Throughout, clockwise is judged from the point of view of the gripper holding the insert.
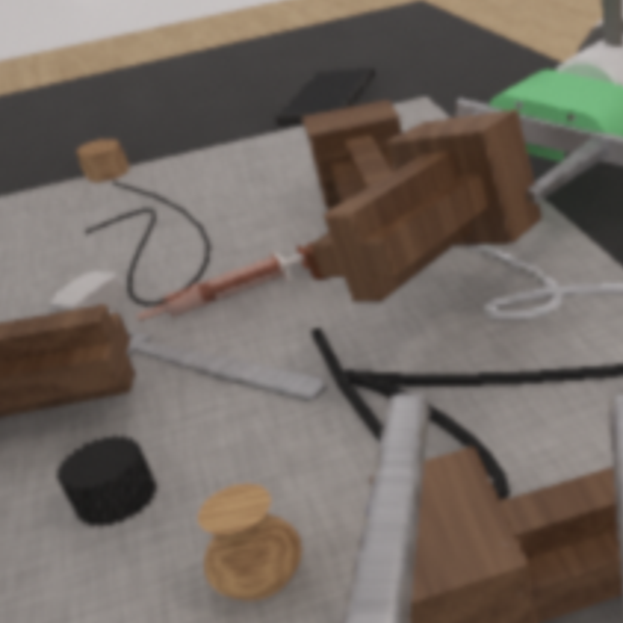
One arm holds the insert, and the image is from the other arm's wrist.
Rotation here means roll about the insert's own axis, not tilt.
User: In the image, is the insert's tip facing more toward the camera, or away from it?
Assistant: toward

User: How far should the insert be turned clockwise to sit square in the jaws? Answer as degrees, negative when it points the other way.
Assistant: -18
